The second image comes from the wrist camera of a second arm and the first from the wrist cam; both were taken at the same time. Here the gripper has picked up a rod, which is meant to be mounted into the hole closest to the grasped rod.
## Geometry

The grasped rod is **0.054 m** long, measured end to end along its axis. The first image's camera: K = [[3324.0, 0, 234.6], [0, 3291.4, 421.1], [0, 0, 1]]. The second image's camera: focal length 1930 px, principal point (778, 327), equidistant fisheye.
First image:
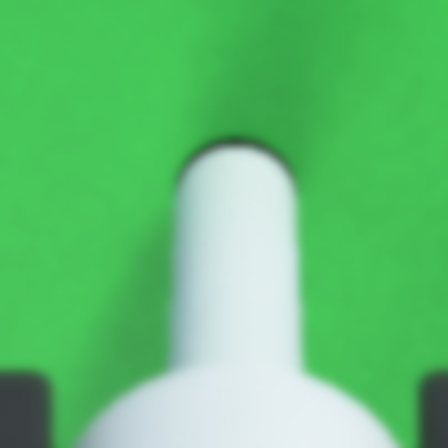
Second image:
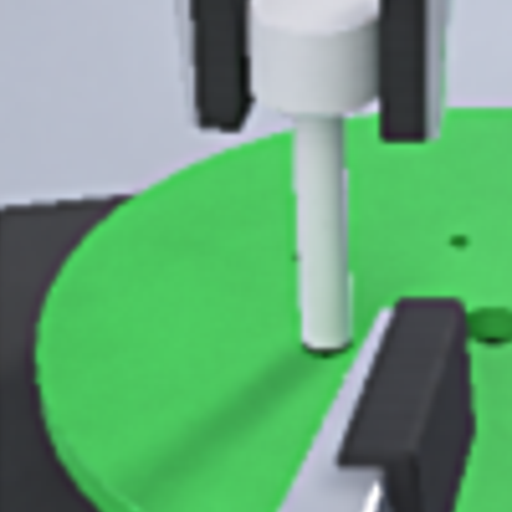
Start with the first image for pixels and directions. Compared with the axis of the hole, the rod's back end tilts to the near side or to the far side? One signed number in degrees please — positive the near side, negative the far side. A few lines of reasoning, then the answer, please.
If it were straight, the rod would be seen about 21° from end-on
It's seen about 23° from end-on
Its back end leans 23 - 21 = 2° to the far side, so its leading end points to the near side
Answer: -2
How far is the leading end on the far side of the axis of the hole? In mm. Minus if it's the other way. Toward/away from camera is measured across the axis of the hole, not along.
0.0
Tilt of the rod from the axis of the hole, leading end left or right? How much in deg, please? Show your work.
Leading end at (235, 202)
30 mm back along its center line: (235, 425)
If it were straight, that would be at (235, 406)
The difference has a component of 0.1 px left
At about 18.82 px/mm, that's 0.1 / 18.82 = 0.0 mm
Its back end leans asin(0.0 / 30) = 0° that way
Answer: 0°
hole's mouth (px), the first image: (235, 193)
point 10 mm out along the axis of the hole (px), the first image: (235, 254)
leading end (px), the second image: (326, 334)
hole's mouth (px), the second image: (327, 343)
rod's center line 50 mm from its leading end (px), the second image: (317, 25)
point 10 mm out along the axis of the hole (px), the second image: (325, 284)
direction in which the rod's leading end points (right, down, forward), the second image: [-0.10, 0.82, 0.56]
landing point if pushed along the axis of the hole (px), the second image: (326, 343)
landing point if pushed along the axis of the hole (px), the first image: (235, 194)
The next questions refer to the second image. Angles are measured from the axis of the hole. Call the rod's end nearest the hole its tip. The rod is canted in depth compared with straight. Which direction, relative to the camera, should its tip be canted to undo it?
Toward the camera
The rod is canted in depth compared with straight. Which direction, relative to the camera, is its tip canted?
Away from the camera
